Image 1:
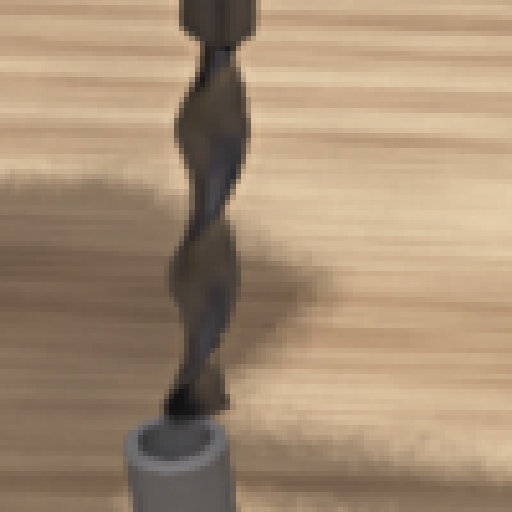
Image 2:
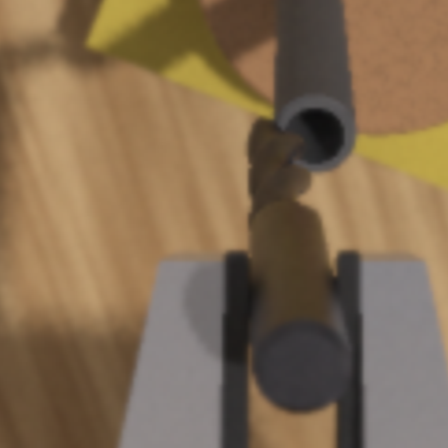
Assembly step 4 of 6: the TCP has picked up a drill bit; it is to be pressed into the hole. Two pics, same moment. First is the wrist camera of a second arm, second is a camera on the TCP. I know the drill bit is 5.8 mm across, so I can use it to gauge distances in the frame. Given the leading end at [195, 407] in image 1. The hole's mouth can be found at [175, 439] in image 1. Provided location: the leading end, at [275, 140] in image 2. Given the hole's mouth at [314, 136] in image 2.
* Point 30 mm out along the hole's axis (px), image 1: [130, 116]
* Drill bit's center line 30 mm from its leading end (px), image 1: [212, 110]
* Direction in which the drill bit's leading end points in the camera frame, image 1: [-0.21, 0.73, 0.66]
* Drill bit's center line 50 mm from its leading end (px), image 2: [292, 282]
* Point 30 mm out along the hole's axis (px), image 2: [319, 272]
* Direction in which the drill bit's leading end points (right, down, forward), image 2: [-0.03, -0.19, 0.98]
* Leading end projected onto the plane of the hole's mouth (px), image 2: [275, 138]
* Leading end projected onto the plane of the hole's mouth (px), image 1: [195, 413]
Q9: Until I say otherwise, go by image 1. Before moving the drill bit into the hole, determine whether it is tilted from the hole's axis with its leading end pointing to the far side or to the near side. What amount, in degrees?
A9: Far side, 7.5°
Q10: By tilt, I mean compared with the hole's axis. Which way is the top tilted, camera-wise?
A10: Toward the camera.
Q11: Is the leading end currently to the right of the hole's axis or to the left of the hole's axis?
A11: Right
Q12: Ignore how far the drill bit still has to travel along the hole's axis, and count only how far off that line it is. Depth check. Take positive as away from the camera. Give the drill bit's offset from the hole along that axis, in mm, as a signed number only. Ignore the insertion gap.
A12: +3.5
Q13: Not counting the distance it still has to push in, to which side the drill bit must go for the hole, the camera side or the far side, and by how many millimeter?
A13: To the camera side, 3.5 mm.
